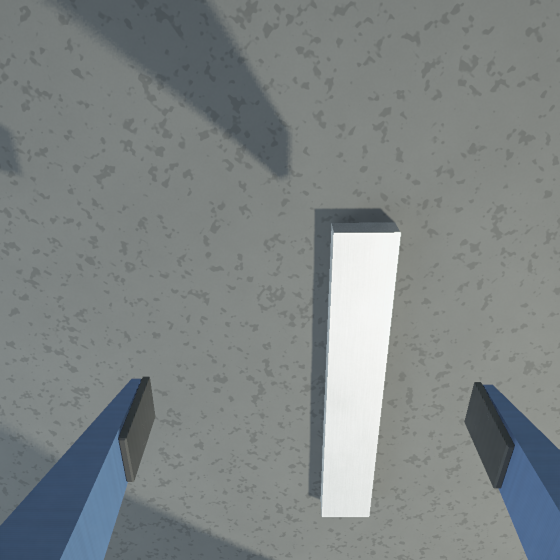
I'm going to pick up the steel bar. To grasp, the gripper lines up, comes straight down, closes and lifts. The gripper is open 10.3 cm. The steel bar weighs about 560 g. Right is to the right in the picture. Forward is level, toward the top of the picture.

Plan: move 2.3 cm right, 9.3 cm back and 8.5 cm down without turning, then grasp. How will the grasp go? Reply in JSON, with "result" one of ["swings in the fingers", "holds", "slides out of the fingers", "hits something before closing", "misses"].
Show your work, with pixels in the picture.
Open fingertips: [249, 421] and [431, 424]
Their height above the table: 0.9 cm
Way in: clear.
The fingers overlap it by 0.3 cm from their tips.
Width at the pads: 2.9 cm
Once gripped, the pads press on it head-on.
Weight: about 560 g
Center of mass: [353, 391], 2.1 cm horizontally from the middle of where it's gripped
The pads can hold that.
Answer: {"result": "holds"}
